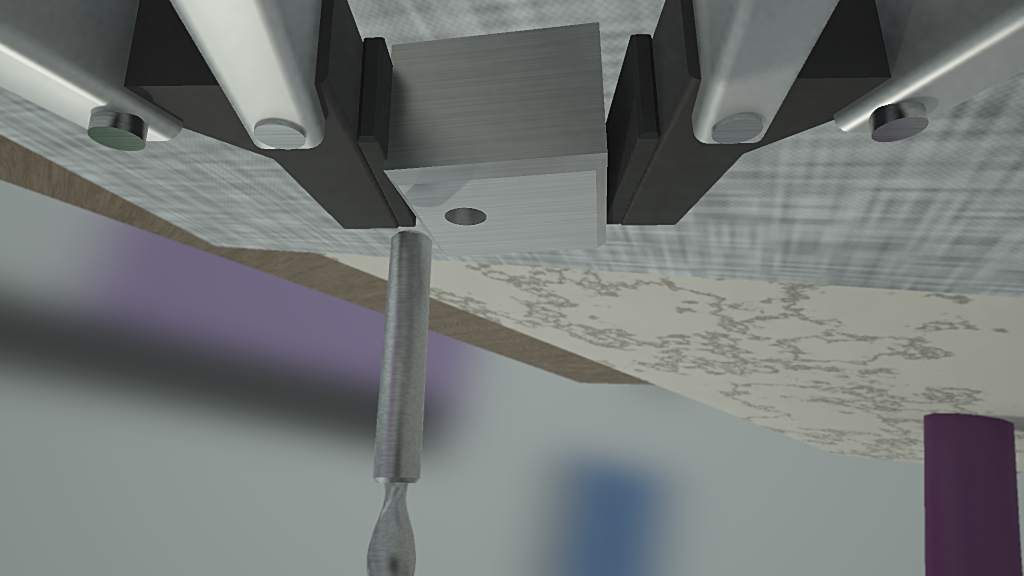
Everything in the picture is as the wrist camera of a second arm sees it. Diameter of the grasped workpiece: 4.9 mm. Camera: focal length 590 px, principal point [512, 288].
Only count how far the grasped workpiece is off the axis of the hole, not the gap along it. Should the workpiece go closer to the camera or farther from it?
Farther
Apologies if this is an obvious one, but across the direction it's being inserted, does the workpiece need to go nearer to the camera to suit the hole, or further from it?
further
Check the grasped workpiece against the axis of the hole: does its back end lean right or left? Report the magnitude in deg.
Left, 1°
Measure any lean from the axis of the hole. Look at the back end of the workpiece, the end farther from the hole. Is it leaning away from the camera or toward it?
Toward it
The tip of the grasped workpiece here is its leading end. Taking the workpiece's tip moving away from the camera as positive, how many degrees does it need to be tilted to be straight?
-2°
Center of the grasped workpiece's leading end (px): [412, 237]
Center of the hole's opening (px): [465, 216]
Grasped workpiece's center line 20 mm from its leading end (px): [401, 404]
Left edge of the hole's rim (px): [444, 215]
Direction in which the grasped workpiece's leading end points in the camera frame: [0.00, -0.94, 0.34]
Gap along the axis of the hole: 4 mm
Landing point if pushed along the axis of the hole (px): [413, 208]
